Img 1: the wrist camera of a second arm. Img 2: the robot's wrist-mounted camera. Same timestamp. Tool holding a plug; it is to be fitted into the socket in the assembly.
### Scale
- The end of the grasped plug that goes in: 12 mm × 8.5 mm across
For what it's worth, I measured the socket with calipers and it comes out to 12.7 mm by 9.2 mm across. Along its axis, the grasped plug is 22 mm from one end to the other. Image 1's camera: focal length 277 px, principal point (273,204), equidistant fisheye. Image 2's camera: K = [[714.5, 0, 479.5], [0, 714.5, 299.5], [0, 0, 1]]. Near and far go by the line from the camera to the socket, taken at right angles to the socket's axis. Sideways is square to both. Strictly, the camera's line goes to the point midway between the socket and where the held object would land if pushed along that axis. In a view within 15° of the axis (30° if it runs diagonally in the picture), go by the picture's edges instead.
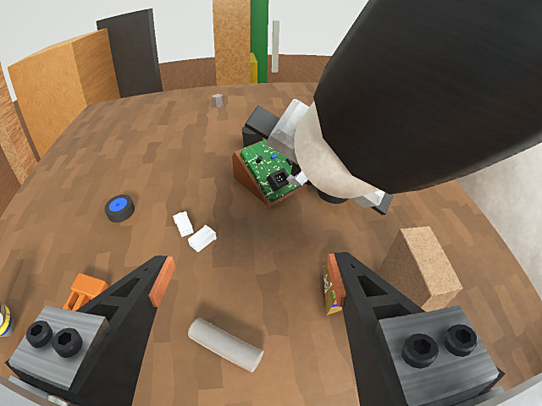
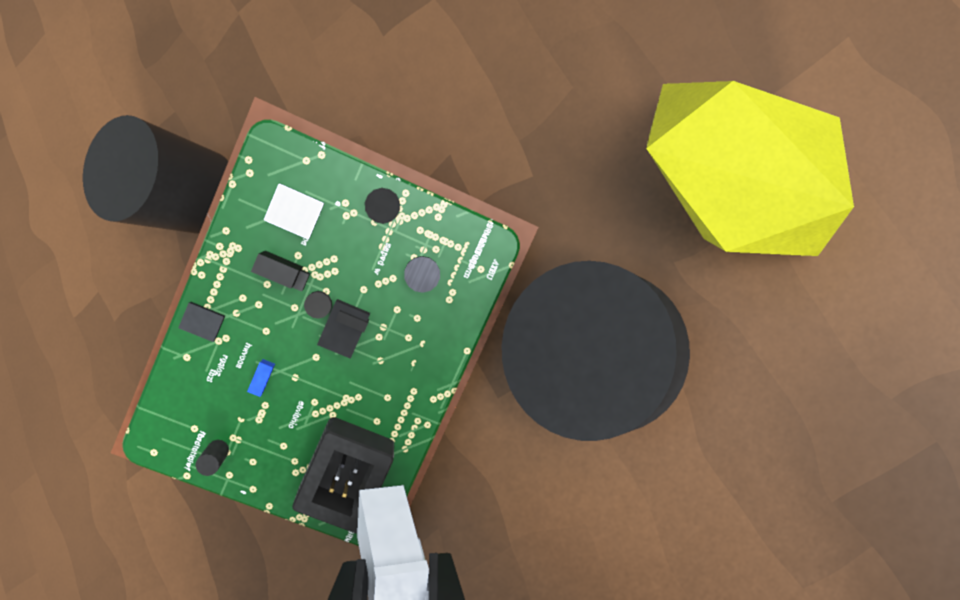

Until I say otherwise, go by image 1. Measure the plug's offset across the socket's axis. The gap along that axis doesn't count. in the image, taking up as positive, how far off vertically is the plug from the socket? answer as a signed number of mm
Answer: -8.3 mm
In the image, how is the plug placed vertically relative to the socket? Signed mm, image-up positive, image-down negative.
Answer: -8.3 mm
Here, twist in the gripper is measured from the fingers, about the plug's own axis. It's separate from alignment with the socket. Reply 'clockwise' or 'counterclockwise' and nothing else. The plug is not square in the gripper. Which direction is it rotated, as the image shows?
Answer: clockwise
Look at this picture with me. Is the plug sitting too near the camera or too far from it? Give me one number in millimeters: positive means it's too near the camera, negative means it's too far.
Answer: -1.3 mm
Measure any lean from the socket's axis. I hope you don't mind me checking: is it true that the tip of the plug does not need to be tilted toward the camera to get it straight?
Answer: No
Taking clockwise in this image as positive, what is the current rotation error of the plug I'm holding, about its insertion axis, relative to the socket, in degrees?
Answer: -21°
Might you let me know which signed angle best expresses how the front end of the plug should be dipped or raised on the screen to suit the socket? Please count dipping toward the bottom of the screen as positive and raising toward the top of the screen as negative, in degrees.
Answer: +14°
